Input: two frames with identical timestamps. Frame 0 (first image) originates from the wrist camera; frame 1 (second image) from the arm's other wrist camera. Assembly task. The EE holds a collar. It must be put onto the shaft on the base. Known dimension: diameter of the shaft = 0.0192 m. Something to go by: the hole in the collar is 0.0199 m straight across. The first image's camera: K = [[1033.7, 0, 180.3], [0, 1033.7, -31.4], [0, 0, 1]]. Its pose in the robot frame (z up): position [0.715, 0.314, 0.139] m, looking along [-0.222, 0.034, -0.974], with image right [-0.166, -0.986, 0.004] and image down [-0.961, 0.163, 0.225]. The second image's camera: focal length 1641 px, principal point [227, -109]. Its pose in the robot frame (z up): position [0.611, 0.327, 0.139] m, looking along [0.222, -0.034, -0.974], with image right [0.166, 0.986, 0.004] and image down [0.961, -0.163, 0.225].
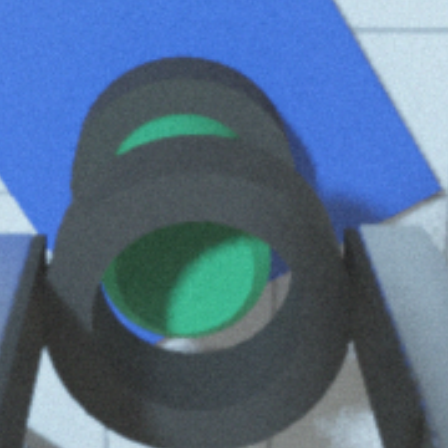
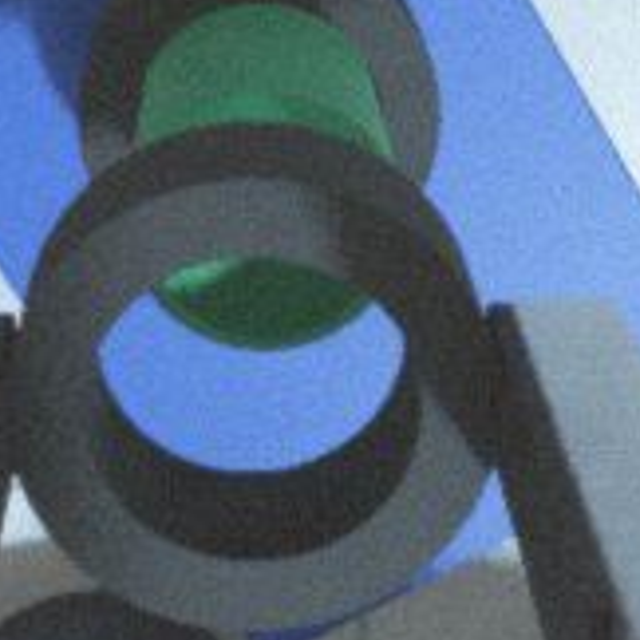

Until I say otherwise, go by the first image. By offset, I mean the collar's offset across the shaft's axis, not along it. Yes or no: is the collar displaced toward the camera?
Yes
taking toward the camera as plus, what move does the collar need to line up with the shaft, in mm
-4 mm
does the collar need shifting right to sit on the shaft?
no
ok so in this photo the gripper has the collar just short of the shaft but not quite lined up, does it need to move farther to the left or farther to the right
farther to the left
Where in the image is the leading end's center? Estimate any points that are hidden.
[195, 266]
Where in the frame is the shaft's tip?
[184, 271]
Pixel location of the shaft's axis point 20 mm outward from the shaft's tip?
[186, 383]
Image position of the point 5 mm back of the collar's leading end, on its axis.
[196, 292]
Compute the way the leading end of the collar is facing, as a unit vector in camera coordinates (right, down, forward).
[0.00, -0.22, 0.97]
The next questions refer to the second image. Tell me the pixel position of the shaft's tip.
[266, 236]
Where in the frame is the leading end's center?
[250, 333]
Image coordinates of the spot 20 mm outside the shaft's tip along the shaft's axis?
[275, 390]
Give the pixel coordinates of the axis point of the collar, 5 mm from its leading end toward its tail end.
[252, 373]
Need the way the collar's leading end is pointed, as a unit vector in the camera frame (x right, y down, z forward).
[0.00, -0.22, 0.97]
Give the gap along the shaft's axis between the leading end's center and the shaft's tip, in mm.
6
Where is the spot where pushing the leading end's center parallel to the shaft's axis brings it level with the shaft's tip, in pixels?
[249, 289]
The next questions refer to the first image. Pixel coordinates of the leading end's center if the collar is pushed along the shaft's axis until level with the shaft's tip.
[194, 238]
